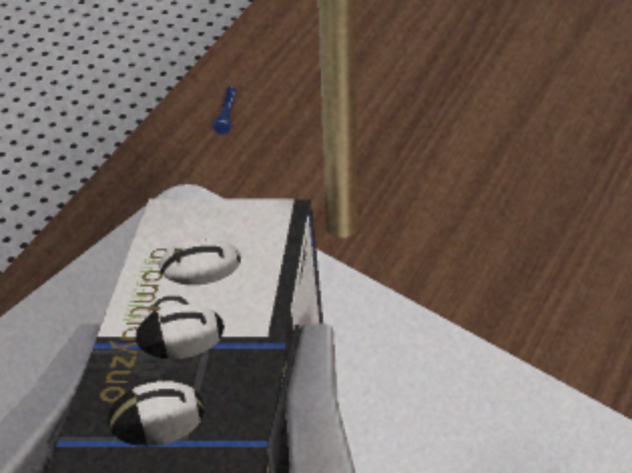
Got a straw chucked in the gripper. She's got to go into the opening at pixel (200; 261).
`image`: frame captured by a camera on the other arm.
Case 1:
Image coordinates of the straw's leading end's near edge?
[344, 237]
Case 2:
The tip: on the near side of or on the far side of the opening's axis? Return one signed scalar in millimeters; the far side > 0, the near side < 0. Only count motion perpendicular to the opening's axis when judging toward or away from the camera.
-13.1
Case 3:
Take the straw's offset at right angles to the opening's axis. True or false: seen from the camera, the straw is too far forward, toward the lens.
True
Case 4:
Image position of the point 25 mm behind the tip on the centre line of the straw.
[337, 37]
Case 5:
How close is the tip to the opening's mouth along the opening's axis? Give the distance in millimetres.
11.3 mm
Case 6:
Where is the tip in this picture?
[342, 228]
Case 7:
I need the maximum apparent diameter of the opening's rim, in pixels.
83 px
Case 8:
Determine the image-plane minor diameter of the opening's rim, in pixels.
46 px
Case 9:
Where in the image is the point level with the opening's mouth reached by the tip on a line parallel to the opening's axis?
[347, 300]
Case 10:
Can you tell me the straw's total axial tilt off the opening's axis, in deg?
3°
